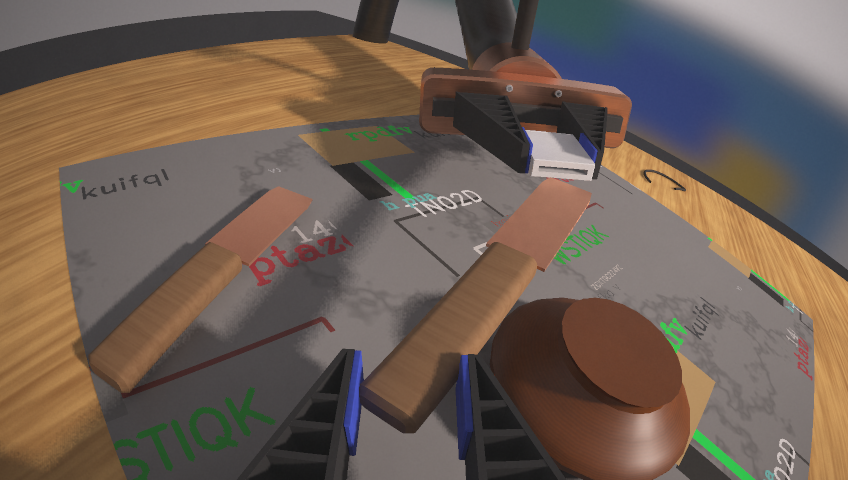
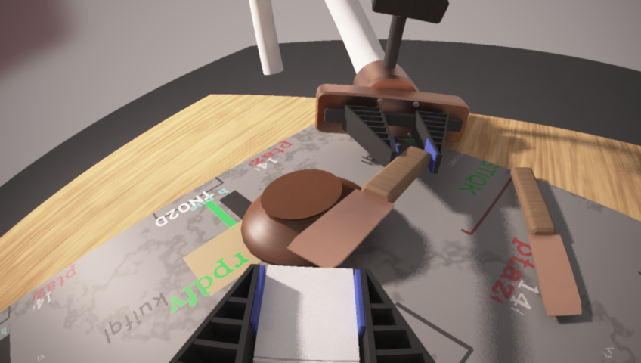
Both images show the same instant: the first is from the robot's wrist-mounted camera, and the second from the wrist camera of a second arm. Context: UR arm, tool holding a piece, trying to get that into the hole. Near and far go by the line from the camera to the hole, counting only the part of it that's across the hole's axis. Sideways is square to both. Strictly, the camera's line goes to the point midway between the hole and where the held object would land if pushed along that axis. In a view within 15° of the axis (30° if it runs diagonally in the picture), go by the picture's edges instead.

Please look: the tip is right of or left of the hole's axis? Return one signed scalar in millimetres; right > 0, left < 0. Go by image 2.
-1.3
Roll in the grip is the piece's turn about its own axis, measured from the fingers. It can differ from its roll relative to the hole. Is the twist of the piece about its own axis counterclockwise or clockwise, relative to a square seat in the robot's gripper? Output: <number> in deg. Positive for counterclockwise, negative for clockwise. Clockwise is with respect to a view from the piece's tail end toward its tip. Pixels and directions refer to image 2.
+1.6
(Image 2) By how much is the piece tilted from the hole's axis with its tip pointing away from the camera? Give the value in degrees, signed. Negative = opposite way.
-5.1
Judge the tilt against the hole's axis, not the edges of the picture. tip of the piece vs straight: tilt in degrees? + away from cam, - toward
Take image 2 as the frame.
-5.1°
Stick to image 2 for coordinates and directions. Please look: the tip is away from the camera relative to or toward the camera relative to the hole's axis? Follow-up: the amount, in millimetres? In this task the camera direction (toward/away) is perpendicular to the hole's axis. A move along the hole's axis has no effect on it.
away, 2.8 mm
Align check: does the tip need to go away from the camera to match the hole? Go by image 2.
no
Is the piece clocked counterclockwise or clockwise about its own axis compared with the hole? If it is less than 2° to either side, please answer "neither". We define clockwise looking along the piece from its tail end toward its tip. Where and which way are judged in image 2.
neither
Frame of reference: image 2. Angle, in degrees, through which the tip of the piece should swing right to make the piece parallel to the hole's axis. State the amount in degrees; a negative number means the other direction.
+34.3
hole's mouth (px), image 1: x=563, y=170
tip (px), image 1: x=570, y=185
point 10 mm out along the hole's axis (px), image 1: x=568, y=179
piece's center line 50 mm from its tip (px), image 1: x=531, y=237
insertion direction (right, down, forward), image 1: [0.00, -0.58, 0.82]
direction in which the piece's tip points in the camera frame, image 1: [0.57, -0.51, 0.64]
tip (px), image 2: x=307, y=259
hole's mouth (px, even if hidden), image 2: x=309, y=274
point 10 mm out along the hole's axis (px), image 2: x=310, y=256
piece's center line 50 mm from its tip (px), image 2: x=362, y=209
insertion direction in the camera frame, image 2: [0.00, 0.56, -0.83]
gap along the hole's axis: 10.9 mm
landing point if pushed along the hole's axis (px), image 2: x=306, y=278
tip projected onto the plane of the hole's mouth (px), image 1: x=564, y=175
